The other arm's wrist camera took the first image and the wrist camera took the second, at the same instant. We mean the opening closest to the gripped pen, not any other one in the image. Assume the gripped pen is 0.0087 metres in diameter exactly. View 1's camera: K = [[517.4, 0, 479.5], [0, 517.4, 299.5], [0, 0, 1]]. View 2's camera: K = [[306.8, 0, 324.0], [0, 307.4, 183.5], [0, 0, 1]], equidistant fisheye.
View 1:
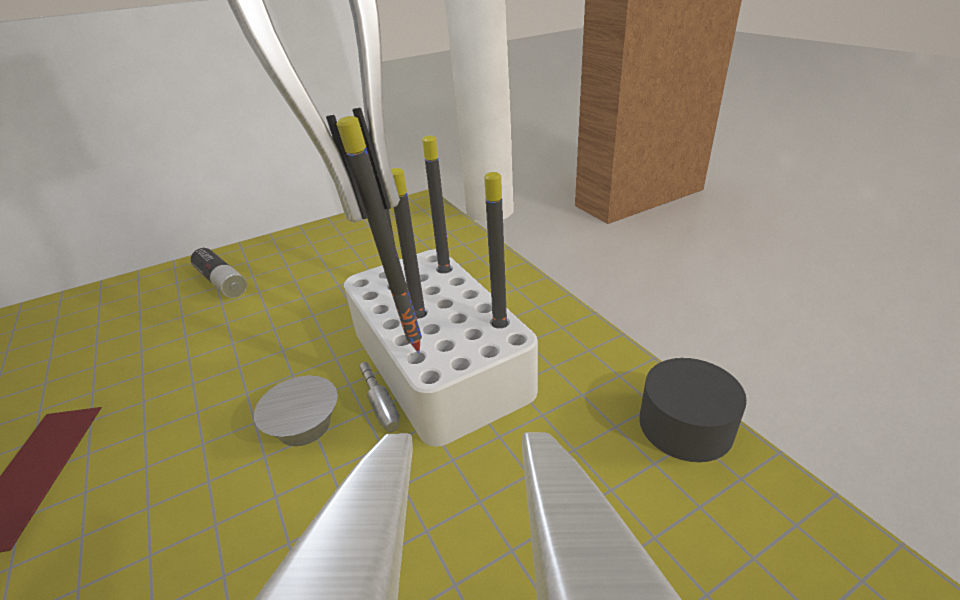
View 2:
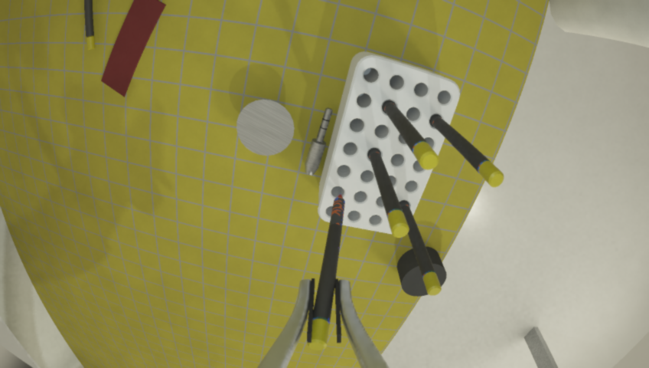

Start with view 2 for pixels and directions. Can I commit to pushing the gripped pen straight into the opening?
Not yet. Tilt the gripped pen's back end 6° right, pivoting on its leading end. Move the gripped pen 2.2 mm left. Then slide it straight in.
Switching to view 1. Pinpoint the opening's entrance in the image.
(415, 356)
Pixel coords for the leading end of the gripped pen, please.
(418, 353)
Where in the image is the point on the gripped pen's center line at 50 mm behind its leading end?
(397, 284)
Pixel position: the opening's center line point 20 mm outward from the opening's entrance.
(410, 329)
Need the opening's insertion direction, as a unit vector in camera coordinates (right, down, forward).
[0.06, 0.81, 0.58]
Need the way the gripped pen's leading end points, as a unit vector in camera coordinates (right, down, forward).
[0.14, 0.76, 0.63]
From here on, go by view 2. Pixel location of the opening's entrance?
(337, 192)
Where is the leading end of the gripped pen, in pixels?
(340, 193)
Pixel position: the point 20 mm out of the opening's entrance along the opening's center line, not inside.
(338, 206)
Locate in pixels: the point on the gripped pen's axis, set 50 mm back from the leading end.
(334, 232)
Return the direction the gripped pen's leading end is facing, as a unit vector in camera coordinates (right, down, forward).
[0.12, -0.46, 0.88]
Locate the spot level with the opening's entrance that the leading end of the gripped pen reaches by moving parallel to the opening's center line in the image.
(340, 192)
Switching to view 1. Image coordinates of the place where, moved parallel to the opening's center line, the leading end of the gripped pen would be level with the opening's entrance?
(419, 355)
